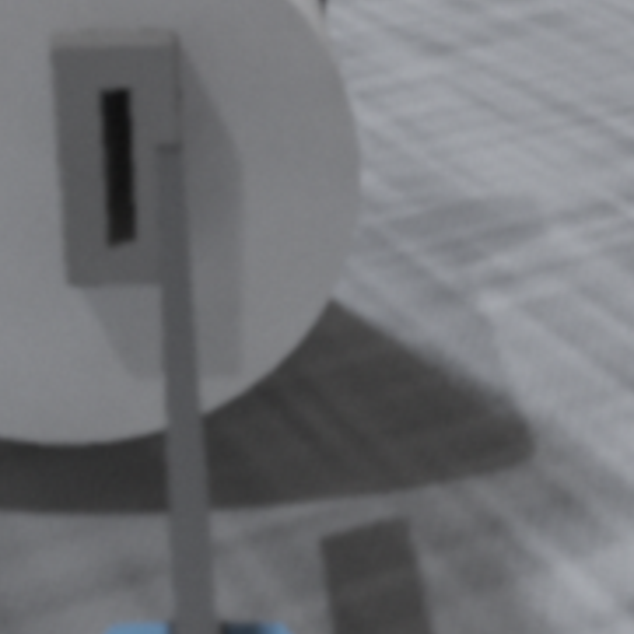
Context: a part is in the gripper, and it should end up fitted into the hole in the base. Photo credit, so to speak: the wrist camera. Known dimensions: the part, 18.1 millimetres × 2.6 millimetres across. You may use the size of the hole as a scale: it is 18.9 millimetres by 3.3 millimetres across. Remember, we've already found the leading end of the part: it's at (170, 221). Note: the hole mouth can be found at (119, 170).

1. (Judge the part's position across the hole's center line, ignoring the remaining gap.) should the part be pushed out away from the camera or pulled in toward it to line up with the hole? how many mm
pulled in toward the camera, 2 mm
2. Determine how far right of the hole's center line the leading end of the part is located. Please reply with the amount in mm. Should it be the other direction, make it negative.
6
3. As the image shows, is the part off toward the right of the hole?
Yes
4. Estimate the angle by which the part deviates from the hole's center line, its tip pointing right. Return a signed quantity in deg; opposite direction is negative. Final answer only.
-1
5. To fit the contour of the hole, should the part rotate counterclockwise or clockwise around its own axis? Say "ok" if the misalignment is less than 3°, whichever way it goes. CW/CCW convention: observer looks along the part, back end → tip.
ok
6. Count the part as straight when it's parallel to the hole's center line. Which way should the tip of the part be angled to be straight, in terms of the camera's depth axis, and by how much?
Away from the camera, 3°
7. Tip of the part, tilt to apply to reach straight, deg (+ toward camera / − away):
-3°
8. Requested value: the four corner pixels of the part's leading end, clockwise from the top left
(155, 142), (181, 141), (184, 294), (160, 295)
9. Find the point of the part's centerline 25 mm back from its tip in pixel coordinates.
(178, 362)
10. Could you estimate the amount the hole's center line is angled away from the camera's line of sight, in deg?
25°
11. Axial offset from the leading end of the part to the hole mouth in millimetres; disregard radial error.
8 mm
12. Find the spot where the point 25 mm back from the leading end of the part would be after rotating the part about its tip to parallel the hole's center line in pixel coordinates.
(173, 351)
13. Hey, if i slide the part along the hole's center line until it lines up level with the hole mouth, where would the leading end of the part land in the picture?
(169, 187)
